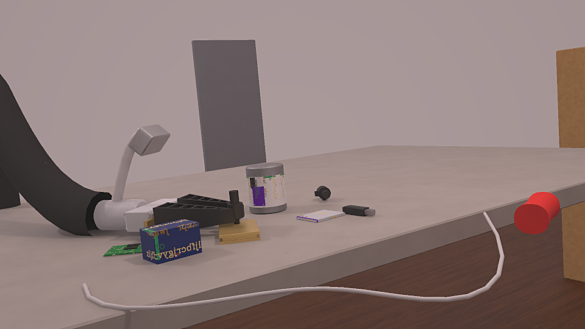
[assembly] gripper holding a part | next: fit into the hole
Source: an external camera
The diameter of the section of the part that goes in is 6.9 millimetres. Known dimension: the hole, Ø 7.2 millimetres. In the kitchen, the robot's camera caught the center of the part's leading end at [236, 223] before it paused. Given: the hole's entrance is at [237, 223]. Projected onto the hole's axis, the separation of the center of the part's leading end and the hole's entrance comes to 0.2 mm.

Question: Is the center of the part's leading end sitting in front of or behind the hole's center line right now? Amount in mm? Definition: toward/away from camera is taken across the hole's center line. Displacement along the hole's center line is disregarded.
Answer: Can't tell exactly from this view: probably between 16.0 mm in front and 9.0 mm behind. I'd look again from closer, or from another side.
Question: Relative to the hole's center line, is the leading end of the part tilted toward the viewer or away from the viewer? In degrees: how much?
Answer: Can't tell exactly from this view: probably between 24° toward and 11° away. A closer look or another angle would help.
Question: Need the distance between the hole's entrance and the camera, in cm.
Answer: 68.5 cm
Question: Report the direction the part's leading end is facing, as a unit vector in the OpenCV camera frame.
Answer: [0.09, 0.99, 0.12]
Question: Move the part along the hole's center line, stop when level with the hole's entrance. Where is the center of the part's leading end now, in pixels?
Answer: [237, 223]
